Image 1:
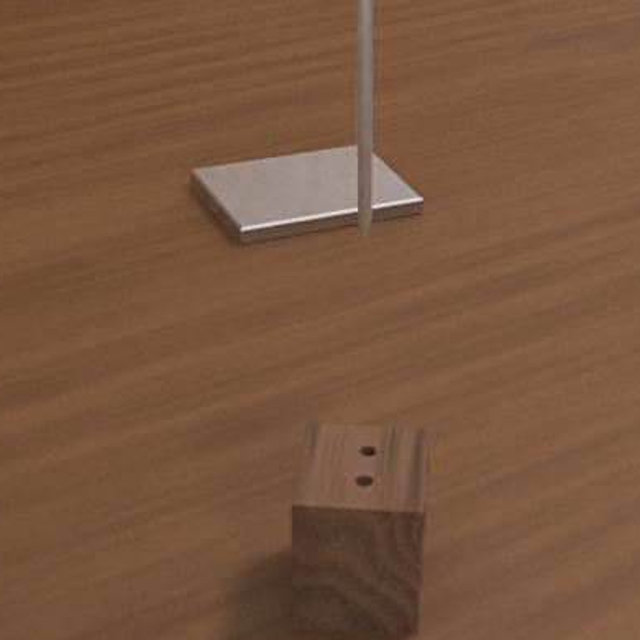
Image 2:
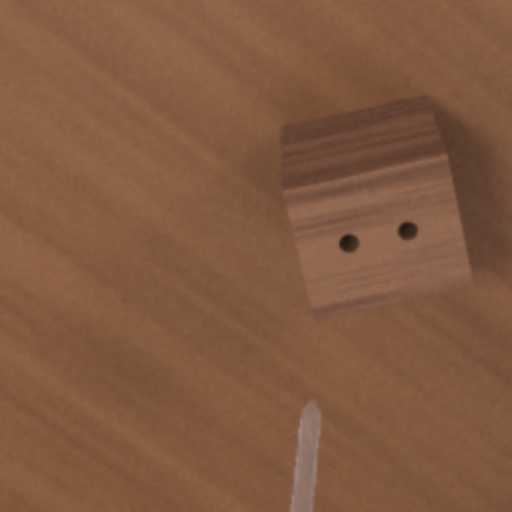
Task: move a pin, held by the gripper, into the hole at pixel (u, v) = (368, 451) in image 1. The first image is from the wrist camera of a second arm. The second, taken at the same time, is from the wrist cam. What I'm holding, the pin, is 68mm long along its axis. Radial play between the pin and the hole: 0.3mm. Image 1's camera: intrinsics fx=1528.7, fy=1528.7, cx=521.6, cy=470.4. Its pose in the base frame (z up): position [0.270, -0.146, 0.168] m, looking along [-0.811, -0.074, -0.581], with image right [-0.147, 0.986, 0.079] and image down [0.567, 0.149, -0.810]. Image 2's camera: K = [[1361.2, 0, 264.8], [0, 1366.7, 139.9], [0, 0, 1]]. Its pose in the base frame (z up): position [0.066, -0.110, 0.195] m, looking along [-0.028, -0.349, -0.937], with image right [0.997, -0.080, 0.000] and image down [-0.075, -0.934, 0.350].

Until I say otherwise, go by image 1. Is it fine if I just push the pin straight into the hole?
No. Tilt the pin's rear end 6° towards the camera, pivoting on its tip. Move the pin 0.001 m right and 0.007 m towards the camera. Then slide it straight in.
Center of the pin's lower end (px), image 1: (364, 238)
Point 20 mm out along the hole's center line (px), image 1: (370, 345)
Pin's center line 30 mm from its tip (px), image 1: (364, 40)
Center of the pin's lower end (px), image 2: (312, 398)
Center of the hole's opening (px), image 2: (349, 243)
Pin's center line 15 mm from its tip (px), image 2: (304, 480)
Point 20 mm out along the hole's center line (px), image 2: (358, 312)
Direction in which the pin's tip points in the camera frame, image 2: [0.09, -0.39, 0.92]
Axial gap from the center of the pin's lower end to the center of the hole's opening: 0.035 m
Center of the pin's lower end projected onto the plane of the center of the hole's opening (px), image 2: (304, 265)
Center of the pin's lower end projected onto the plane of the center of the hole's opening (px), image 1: (360, 427)
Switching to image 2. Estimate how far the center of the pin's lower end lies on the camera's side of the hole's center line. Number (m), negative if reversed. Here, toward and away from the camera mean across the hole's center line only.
-0.003
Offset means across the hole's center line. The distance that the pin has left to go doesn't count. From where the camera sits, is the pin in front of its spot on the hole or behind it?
behind
